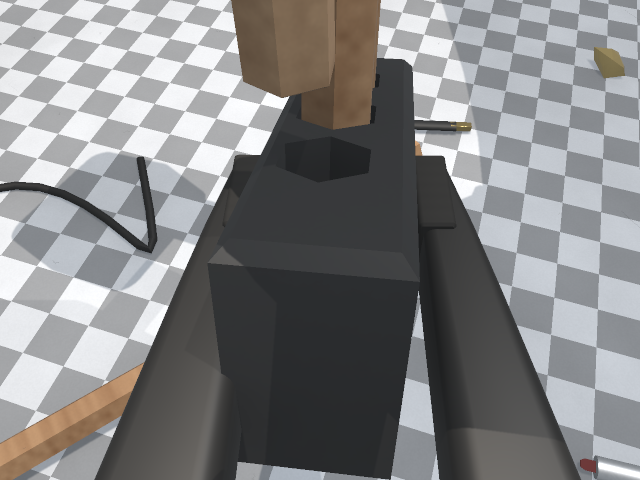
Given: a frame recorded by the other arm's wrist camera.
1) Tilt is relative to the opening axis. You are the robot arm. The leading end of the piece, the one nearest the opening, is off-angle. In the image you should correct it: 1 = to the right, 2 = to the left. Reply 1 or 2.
2
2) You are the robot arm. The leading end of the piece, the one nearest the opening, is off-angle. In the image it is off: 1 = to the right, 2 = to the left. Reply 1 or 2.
1
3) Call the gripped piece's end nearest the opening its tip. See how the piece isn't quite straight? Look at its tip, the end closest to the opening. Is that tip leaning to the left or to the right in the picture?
Right
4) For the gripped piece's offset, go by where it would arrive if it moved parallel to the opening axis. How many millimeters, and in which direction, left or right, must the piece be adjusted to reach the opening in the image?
5.3 mm, right
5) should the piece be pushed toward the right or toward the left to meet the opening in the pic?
toward the right
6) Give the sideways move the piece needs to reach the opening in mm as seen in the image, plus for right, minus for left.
+5.3 mm
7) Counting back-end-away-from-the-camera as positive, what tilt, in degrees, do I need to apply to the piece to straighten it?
12 degrees
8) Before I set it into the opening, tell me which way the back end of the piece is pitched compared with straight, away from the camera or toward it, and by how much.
Toward the camera by 12°
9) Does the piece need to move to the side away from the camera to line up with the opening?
No
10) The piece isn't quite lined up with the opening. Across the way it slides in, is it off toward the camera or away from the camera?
away
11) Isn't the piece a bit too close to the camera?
No
